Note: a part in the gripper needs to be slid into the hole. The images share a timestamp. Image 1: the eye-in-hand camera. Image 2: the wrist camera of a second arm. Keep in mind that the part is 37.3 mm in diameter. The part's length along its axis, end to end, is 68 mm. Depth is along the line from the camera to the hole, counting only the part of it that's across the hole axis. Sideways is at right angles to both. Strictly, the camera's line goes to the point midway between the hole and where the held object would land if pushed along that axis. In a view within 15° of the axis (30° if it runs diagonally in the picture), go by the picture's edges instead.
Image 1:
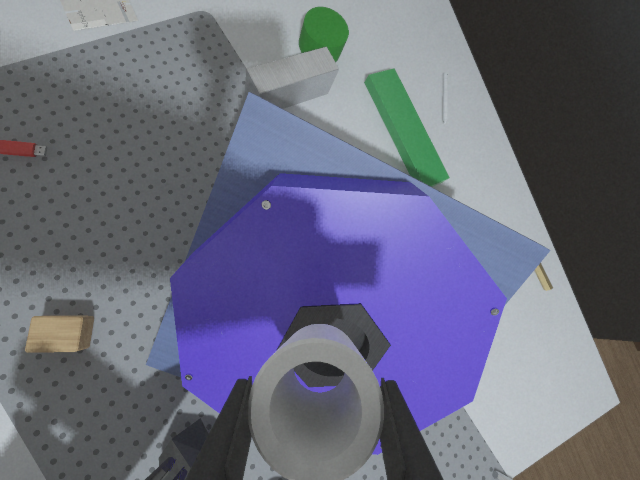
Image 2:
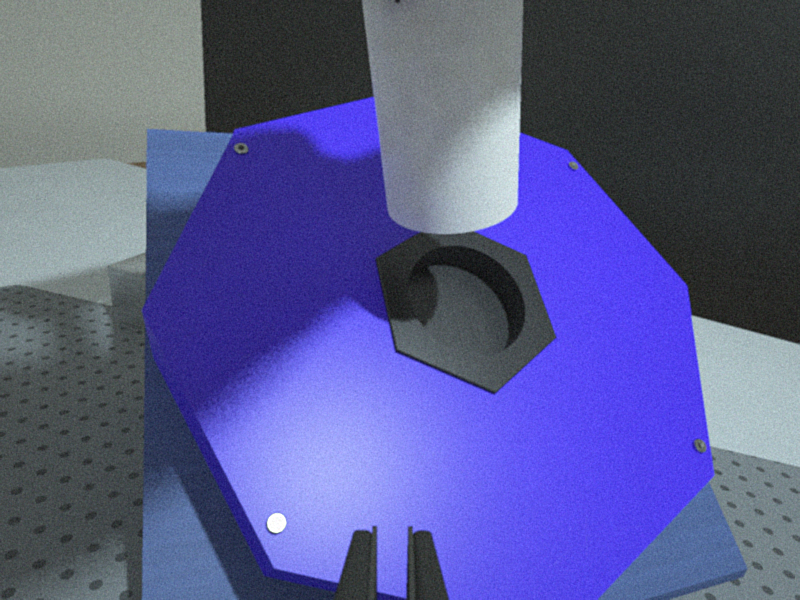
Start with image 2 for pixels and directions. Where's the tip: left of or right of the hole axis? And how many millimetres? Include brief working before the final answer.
Tip at [451, 202], hole at [468, 297]
Gap along the axis ≈ 33.4 mm
Pushed straight in, it lands at [416, 264]
Its miss has a component of 61.4 px left
Scale that way ≈ 2.93 px/mm
Offset = 61.4 / 2.93 = 21.0 mm
Answer: 21.0 mm left

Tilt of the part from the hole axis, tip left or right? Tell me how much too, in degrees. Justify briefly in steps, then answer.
Tip at [451, 202]
50 mm back along its center line: [442, 9]
If it were straight, that would be at [536, 54]
The difference has a component of 112.9 px left
At about 4.4 px/mm, that's 112.9 / 4.4 = 25.7 mm
Its rear end leans asin(25.7 / 50) = 31° that way, so its tip points right
Answer: 31° right

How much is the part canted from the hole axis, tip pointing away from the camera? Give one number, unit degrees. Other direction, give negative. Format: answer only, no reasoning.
-12
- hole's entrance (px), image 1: [333, 348]
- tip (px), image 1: [319, 364]
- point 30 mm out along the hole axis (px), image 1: [335, 389]
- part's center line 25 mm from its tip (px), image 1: [318, 375]
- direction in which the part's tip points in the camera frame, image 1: [0.02, 0.19, 0.98]
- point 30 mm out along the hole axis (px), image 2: [507, 248]
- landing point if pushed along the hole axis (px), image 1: [319, 321]
